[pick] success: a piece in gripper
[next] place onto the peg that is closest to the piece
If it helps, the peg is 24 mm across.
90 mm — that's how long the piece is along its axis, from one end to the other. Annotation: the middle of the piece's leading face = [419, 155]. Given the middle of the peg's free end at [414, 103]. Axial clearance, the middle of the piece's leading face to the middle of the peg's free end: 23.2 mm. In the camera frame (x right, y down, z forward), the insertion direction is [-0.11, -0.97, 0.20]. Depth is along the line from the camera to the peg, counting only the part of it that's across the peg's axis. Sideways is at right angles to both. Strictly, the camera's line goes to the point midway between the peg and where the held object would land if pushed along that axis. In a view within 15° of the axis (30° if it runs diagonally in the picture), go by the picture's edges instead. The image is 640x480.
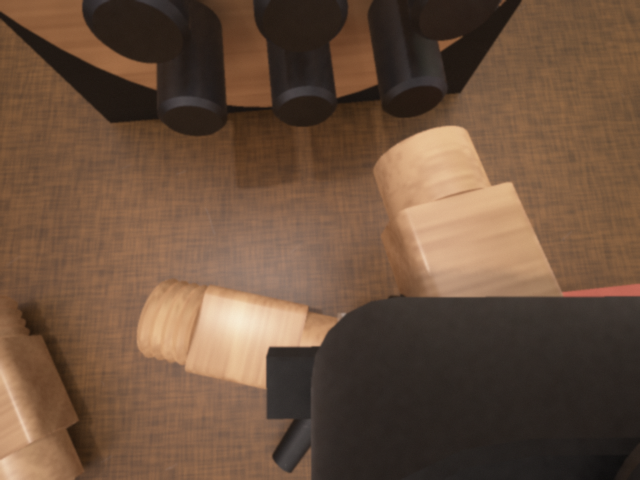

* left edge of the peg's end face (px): [387, 110]
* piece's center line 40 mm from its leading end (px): [461, 265]
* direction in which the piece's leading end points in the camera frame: [-0.26, -0.93, 0.26]
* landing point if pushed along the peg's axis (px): [408, 96]
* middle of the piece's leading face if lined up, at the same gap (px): [425, 160]
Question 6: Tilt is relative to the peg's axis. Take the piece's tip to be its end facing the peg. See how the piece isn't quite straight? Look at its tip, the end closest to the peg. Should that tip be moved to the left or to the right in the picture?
Right
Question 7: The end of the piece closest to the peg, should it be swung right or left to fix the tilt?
It should be swung right.
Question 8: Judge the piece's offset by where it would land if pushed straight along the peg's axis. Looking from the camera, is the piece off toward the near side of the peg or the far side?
Near side
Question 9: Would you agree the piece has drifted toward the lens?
Yes
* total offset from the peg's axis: 5.9 mm
